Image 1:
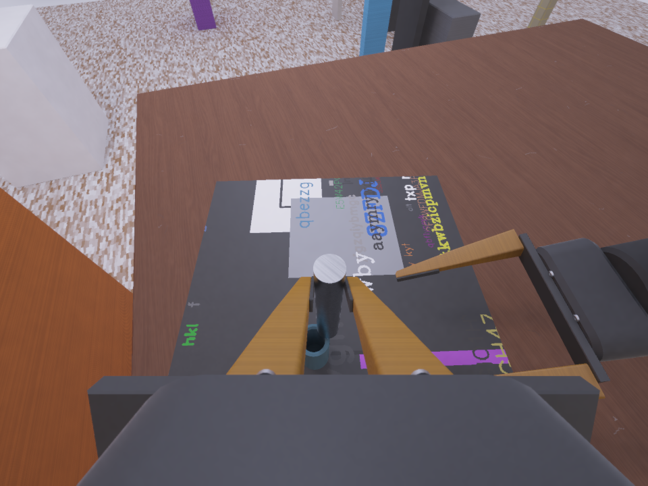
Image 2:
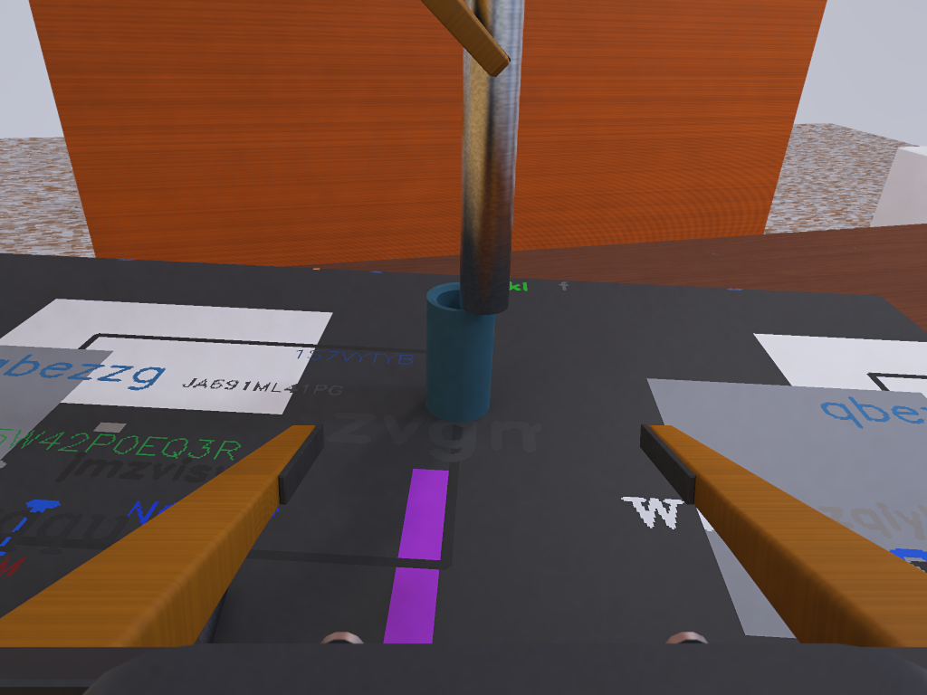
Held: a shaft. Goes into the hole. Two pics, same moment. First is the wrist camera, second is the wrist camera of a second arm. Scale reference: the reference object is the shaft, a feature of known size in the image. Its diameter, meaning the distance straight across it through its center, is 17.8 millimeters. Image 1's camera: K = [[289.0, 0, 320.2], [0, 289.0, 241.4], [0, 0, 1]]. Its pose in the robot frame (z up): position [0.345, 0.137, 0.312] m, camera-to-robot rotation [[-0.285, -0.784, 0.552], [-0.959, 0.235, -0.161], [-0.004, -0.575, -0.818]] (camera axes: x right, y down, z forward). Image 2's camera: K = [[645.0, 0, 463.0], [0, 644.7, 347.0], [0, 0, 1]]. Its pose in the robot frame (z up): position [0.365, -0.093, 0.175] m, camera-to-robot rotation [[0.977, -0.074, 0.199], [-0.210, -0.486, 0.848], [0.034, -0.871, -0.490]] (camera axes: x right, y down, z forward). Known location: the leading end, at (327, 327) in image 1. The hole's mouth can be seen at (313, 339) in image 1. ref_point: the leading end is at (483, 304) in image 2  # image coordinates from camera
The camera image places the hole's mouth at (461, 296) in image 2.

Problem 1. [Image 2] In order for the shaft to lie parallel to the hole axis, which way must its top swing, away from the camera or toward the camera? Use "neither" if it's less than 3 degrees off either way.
neither
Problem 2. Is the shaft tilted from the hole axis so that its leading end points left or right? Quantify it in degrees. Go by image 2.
Right, 1 degree
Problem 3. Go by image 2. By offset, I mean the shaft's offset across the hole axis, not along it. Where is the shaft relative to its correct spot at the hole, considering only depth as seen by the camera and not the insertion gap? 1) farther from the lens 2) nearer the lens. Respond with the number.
2
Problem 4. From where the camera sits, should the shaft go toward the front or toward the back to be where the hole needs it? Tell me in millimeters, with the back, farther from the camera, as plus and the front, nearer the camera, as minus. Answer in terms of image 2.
+12.0 mm
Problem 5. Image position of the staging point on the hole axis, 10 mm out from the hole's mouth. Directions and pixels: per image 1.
(313, 335)
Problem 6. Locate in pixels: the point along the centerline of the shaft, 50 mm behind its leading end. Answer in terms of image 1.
(328, 304)
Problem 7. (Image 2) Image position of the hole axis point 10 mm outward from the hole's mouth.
(462, 271)
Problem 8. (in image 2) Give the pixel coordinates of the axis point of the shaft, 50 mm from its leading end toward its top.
(488, 163)
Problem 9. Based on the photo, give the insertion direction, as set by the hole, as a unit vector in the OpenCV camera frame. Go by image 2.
[-0.03, 0.87, 0.49]
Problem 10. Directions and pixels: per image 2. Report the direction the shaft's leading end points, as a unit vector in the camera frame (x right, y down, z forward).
[-0.02, 0.87, 0.48]
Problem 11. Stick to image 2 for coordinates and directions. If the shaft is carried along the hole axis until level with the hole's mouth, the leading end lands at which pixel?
(483, 311)
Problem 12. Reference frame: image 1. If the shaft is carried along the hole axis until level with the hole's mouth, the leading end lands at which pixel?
(327, 328)
